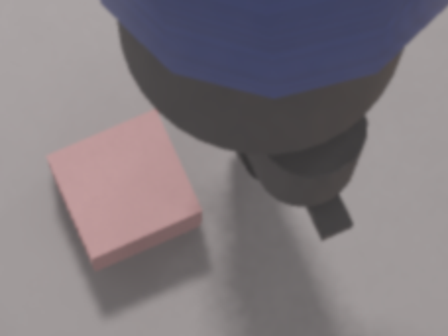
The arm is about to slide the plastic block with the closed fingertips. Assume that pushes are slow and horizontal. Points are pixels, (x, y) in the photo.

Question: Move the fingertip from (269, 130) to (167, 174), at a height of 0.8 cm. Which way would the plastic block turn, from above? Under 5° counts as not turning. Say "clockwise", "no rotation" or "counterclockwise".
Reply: no rotation

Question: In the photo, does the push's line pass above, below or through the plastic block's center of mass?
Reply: Through it

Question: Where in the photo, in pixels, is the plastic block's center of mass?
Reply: (125, 190)

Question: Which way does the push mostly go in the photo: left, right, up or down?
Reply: left
